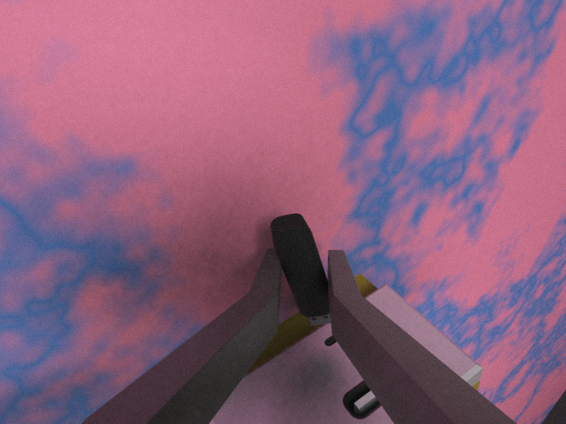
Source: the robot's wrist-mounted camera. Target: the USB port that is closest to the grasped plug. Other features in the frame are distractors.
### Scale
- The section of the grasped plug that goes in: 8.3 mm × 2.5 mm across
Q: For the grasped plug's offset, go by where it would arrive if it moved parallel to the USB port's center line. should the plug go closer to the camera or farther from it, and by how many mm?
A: farther from the camera, 0.9 mm
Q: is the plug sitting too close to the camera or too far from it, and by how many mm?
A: too close to the camera, 0.9 mm
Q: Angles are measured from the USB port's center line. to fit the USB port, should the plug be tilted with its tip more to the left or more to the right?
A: left
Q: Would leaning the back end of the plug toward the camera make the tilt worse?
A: No
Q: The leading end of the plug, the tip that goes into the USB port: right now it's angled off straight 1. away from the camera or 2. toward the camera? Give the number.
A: 2
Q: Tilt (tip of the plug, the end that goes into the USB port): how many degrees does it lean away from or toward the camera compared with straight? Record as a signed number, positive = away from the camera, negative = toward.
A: -4°
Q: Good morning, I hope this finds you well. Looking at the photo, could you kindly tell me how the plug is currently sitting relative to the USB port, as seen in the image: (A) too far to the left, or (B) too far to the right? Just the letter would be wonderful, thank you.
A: A
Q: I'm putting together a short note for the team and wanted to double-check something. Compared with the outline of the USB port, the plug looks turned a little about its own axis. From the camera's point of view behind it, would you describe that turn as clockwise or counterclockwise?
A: Clockwise
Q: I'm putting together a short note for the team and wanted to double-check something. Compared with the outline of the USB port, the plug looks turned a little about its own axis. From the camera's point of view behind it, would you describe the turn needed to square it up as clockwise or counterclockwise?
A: Counterclockwise
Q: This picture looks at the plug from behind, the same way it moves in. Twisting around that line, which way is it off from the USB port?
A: Clockwise.
